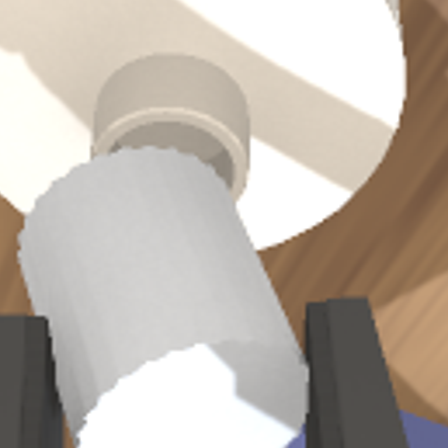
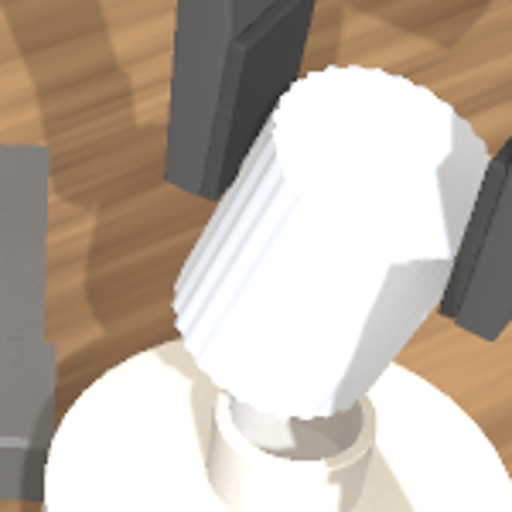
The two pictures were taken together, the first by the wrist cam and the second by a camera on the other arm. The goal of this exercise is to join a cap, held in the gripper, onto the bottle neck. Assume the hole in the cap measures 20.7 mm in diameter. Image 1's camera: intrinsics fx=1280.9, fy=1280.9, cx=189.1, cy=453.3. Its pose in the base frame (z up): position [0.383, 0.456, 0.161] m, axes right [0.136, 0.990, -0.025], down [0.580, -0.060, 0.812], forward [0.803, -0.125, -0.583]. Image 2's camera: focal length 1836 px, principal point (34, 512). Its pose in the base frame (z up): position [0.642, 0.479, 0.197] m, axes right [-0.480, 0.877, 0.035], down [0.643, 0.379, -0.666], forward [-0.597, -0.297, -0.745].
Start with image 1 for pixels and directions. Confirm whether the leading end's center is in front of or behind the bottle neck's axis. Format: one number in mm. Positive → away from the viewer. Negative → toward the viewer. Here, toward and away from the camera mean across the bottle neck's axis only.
-0.1
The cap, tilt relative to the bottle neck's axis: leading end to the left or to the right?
left
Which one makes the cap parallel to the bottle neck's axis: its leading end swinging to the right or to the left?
right
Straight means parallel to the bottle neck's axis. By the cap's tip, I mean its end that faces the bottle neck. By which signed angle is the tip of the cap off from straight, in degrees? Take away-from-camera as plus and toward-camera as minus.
+1.7°
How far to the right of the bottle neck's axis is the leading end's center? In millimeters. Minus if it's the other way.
-4.6
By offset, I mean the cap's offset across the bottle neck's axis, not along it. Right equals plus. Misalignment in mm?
-4.6 mm
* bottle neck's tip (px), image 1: (169, 173)
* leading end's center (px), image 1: (126, 234)
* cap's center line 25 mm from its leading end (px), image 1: (186, 394)
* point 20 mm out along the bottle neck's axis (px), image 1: (163, 294)
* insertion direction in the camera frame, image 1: [0.02, -0.81, 0.58]
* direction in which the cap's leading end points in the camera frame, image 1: [-0.28, -0.78, 0.56]
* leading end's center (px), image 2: (277, 325)
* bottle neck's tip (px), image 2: (296, 412)
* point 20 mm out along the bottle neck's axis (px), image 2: (321, 285)
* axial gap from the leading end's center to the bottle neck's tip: 11.0 mm
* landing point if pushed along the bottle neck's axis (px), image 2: (265, 393)
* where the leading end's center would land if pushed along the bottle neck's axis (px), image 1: (131, 170)
